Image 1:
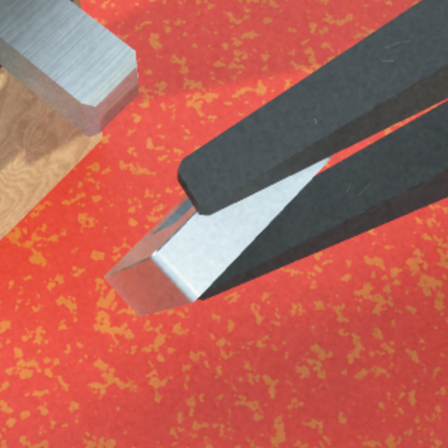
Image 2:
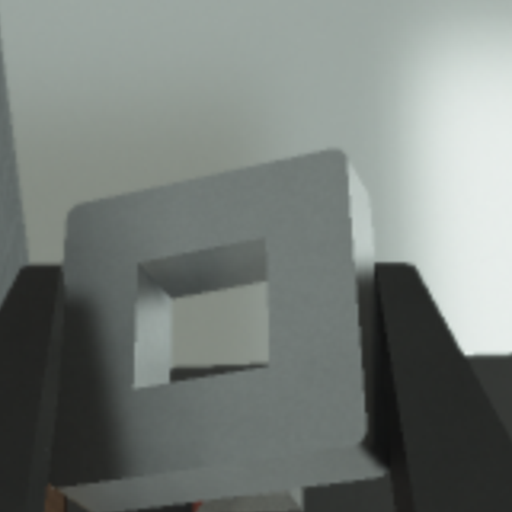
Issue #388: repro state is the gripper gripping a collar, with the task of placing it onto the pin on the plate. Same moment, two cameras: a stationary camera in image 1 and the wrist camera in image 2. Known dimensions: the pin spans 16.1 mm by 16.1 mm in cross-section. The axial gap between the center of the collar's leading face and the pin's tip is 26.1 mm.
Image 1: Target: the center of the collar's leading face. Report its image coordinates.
(193, 198)

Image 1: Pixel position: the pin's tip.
(118, 100)

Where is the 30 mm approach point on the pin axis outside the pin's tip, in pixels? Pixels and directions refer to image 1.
(226, 187)

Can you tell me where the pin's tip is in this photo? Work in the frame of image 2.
(245, 455)

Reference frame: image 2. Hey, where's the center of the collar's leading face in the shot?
(232, 347)

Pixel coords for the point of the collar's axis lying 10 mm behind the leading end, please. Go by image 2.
(204, 316)

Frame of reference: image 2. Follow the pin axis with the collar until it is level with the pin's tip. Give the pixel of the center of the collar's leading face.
(231, 419)

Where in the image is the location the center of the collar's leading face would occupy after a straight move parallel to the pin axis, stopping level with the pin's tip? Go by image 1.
(100, 122)

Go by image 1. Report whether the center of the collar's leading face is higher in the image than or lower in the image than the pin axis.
lower

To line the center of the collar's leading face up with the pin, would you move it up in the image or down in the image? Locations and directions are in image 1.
up

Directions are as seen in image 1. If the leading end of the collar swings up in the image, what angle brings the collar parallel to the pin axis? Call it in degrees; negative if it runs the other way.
-8

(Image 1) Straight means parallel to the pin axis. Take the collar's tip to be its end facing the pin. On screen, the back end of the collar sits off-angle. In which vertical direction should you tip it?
Up

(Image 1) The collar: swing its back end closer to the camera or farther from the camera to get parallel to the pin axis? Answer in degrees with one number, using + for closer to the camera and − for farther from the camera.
20

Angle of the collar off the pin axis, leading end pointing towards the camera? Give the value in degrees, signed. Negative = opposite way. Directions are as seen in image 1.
20

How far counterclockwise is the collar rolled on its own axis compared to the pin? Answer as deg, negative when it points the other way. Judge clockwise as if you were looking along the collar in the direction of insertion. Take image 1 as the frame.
-2
